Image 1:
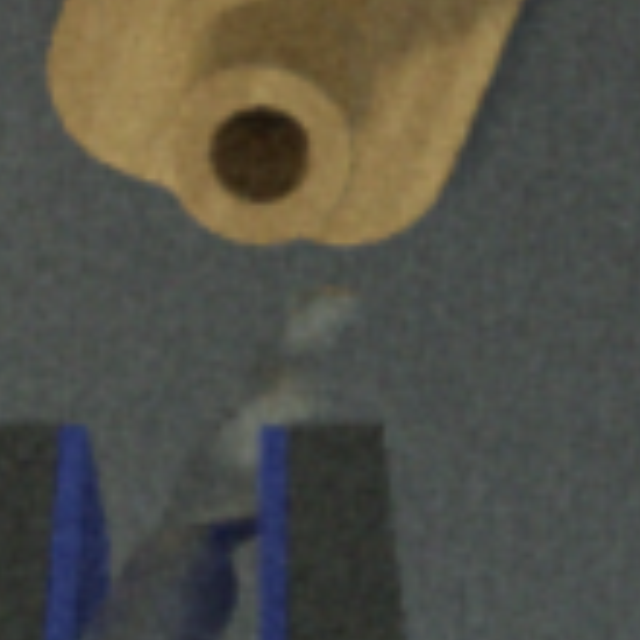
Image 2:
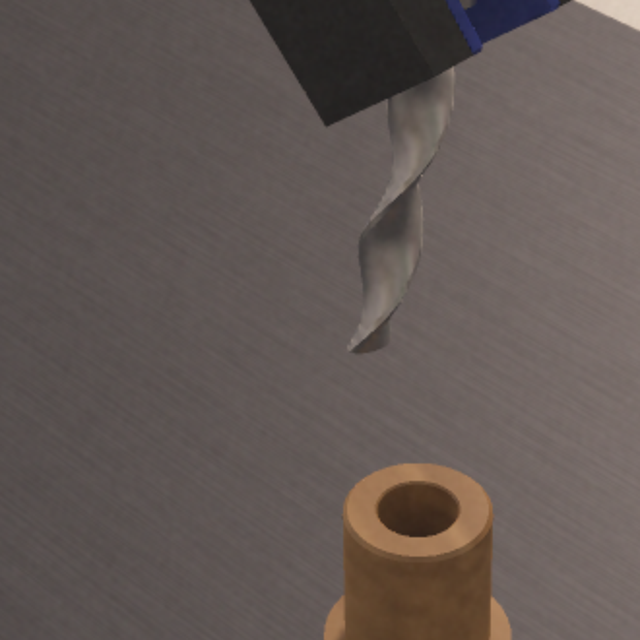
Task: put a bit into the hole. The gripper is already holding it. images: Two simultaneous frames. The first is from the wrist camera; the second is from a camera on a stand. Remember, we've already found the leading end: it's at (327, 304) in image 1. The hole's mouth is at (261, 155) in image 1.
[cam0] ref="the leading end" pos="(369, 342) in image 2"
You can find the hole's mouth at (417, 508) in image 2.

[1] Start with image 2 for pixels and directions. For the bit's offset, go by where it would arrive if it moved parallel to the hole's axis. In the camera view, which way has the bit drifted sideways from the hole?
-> To the left

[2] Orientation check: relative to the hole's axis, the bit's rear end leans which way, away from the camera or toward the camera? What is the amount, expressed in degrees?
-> Away, 7.3°

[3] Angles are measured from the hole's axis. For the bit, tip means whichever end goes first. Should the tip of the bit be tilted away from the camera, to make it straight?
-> Yes

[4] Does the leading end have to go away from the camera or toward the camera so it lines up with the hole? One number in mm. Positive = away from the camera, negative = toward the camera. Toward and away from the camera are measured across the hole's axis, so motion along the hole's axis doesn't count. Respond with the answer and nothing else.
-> 2.0

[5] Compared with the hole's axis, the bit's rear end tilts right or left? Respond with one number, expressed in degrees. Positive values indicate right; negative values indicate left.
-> 10.8

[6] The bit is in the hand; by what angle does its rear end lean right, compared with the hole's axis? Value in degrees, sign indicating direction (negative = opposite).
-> 10.8

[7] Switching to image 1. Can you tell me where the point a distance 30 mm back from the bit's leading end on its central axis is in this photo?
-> (200, 547)

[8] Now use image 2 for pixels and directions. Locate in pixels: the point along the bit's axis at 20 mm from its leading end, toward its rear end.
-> (412, 139)

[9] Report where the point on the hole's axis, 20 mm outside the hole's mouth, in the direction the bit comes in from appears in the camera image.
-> (418, 336)

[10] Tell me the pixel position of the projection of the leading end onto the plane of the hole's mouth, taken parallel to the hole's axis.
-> (371, 523)

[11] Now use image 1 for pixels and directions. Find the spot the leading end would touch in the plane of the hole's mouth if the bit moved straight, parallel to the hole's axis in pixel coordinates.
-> (322, 176)
